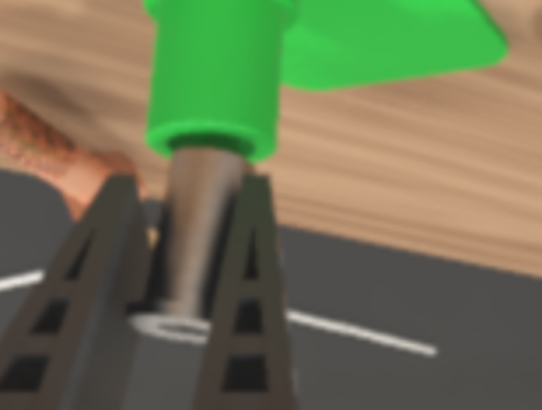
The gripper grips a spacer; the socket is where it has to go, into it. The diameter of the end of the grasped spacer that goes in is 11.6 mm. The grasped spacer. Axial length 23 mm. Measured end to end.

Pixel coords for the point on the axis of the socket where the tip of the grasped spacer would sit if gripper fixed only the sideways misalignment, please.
(209, 171)

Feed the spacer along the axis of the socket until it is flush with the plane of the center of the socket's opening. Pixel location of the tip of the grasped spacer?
(216, 138)

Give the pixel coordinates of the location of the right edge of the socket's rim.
(256, 150)

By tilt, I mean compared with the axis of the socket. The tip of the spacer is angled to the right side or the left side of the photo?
It is angled to the right side.

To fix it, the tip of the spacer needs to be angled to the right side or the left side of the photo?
It needs to be angled to the left side.

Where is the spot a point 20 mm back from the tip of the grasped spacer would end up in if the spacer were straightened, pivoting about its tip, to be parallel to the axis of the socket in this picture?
(203, 308)

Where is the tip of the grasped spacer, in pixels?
(214, 163)

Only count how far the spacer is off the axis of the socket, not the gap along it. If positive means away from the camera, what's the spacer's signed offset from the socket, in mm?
-3.6 mm

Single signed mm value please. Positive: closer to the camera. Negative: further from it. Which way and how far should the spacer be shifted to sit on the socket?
-3.6

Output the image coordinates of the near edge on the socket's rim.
(212, 131)

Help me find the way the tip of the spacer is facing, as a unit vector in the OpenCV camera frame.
[0.10, -0.93, 0.35]

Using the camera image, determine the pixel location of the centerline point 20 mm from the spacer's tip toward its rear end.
(187, 307)

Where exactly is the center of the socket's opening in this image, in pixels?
(211, 147)

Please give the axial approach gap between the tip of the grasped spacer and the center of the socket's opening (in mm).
3.5 mm
